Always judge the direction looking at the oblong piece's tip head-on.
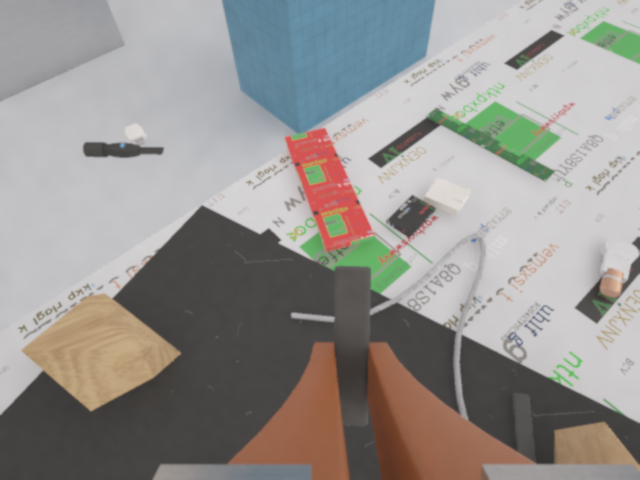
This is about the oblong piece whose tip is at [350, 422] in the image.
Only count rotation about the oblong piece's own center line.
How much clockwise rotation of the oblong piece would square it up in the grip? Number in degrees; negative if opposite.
7.8

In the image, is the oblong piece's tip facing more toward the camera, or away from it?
away
